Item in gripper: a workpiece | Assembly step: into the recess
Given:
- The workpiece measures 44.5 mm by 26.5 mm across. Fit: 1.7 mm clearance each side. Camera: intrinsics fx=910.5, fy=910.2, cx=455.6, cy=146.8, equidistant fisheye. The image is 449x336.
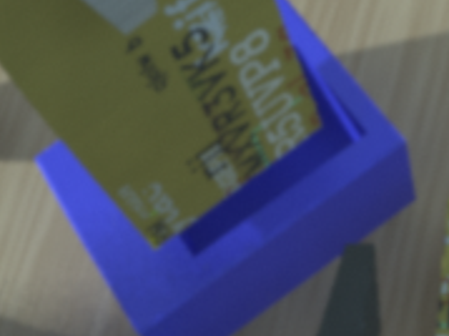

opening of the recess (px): (245, 146)
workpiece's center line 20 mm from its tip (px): (178, 99)
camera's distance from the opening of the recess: 20.9 cm
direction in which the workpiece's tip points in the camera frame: [0.06, 0.49, 0.87]
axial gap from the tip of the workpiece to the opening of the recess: 0.89 cm
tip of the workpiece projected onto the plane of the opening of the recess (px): (217, 163)
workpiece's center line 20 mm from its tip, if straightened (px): (181, 107)

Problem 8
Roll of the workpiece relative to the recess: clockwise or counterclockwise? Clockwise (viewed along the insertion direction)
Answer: counterclockwise

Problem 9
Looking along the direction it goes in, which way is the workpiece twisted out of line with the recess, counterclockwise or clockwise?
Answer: It's twisted 2° counterclockwise out of line.

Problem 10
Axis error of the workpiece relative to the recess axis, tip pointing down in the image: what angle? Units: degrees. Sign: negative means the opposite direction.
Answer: 6

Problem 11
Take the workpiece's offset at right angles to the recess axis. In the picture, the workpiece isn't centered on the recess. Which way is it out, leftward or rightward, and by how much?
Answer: Leftward, 6.1 mm

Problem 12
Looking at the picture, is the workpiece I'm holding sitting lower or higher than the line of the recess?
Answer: lower

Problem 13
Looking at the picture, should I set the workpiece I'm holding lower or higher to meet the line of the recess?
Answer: higher

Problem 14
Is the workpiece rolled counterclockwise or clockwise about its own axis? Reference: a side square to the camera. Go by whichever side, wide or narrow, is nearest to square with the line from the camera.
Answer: counterclockwise
